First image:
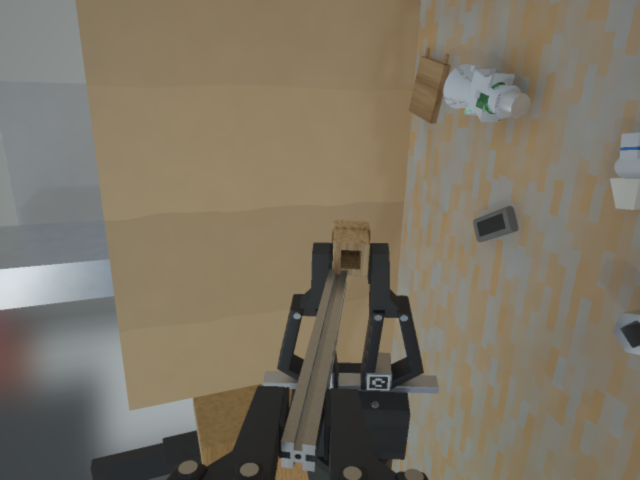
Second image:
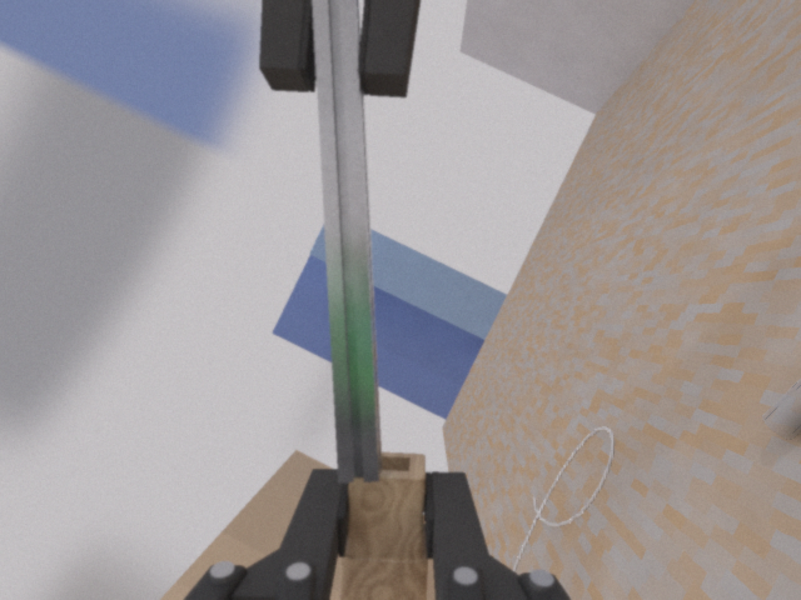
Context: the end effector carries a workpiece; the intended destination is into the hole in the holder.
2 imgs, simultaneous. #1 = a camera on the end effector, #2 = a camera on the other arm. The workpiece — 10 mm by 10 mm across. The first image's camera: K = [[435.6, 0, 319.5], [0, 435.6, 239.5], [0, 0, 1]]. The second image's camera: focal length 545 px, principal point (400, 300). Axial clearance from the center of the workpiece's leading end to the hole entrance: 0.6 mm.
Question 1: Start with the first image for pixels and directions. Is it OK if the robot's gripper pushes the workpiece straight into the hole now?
Not yet. Tilt the workpiece's rear end 5° right, pivoting on its leading end. Move the workpiece 7 mm right and 11 mm closer to the camera. Then slide it straight in.

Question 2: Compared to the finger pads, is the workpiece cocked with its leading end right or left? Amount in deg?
Right, 7°

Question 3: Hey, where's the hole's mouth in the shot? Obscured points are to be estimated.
(350, 259)

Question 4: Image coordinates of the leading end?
(338, 278)

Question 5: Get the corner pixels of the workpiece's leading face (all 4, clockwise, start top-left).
(329, 269), (347, 270), (346, 287), (328, 285)

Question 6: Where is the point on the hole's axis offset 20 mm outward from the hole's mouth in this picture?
(351, 275)

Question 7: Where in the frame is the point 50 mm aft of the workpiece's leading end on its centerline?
(327, 327)

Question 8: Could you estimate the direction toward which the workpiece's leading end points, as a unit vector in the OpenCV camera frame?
[0.14, -0.35, 0.93]

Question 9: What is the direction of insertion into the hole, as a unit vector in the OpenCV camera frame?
[0.06, -0.36, 0.93]

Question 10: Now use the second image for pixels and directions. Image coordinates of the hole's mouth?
(389, 463)

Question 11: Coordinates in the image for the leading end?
(361, 475)

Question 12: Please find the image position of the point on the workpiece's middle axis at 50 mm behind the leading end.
(350, 275)

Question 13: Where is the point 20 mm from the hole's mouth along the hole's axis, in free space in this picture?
(391, 390)

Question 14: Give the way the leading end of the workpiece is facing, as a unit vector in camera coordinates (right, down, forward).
[0.05, 1.00, 0.04]

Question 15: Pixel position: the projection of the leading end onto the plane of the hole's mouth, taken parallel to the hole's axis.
(361, 477)

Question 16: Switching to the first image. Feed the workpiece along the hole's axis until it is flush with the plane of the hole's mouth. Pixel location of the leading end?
(338, 277)

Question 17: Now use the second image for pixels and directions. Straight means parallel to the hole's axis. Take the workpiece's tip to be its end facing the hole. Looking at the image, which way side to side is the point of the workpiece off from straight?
Right

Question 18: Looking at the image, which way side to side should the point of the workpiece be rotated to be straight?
Left
